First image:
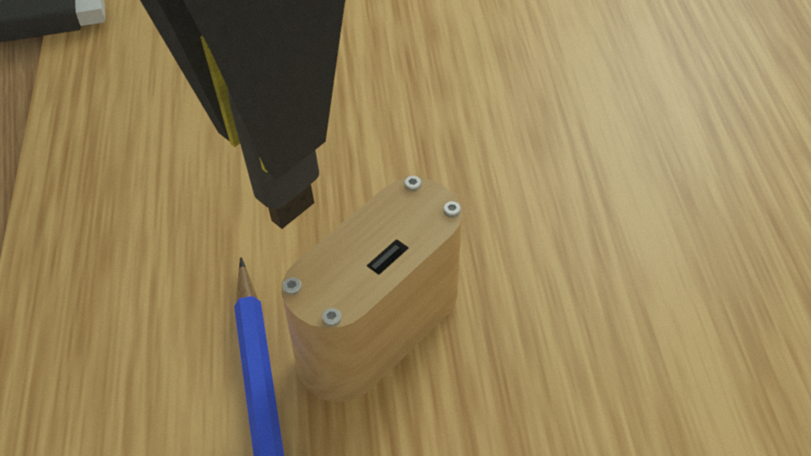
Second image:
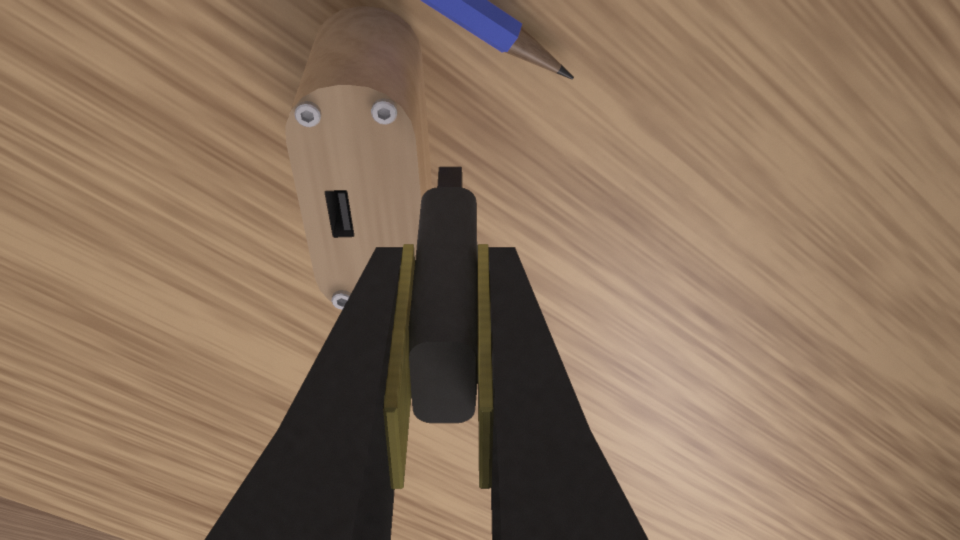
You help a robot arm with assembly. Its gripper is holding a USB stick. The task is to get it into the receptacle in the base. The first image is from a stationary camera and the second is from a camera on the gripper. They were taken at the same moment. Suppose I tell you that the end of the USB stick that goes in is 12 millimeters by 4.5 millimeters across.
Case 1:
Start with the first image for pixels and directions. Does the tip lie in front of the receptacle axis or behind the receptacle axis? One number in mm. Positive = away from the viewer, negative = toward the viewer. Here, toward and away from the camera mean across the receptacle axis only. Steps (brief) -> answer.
The first image: tip at [293, 212], receptacle at [387, 256]
The second image: tip at [450, 193], receptacle at [339, 214]
Let g be the gap along the axis, d the offset away from the first image's camera, and s the offset to the right in the first image
s ≈ -24.0 mm
In the first image it looks 13.0 mm out along the axis: 0.6 g + 0.8 d + 0.06 s = 13.0
In the second image it looks 20.0 mm across the axis (right is positive): 0.91 d - 0.41 s = 20.0
Solving: g = 9.2 mm, d = 11.2 mm
Answer: 11.2
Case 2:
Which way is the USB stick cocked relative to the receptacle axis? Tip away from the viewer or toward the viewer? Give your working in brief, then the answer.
If it were straight, the USB stick would be seen about 40° from end-on
It's seen about 38° from end-on
Its rear end leans 40 - 38 = 2° toward the viewer, so its tip points away from the viewer
Answer: away
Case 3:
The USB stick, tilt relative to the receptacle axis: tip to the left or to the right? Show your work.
Tip at [293, 212]
10 mm back along its center line: [288, 188]
If it were straight, that would be at [289, 187]
The difference has a component of 1.2 px to the left
At about 3.88 px/mm, that's 1.2 / 3.88 = 0.3 mm
Its rear end leans asin(0.3 / 10) = 2° that way, so its tip points to the right
Answer: right
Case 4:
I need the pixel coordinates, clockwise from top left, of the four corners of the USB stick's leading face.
[270, 220], [303, 194], [315, 203], [282, 230]
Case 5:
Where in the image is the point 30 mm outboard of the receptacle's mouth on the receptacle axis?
[384, 183]
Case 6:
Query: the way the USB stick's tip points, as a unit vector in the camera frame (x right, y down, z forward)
[0.03, 0.59, 0.80]
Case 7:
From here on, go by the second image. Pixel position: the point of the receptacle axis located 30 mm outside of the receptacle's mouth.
[321, 310]
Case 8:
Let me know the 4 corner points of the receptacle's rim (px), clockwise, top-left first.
[323, 190], [347, 189], [354, 237], [332, 237]
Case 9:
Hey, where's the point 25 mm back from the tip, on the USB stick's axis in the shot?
[447, 269]
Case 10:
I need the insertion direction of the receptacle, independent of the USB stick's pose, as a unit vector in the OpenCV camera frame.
[-0.03, -0.64, 0.77]
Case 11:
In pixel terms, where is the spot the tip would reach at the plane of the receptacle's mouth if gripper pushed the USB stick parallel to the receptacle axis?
[451, 167]
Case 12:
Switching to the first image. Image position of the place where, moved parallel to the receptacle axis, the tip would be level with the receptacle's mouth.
[296, 233]
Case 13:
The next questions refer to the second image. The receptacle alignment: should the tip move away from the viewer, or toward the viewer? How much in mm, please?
away, 15.1 mm
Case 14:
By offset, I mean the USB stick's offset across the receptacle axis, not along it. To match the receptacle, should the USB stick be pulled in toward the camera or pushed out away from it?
Pushed out
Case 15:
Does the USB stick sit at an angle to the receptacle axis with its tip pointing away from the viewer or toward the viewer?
away
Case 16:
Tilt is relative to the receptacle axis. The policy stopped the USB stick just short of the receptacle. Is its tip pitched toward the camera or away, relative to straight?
Its tip is pitched away from the camera.
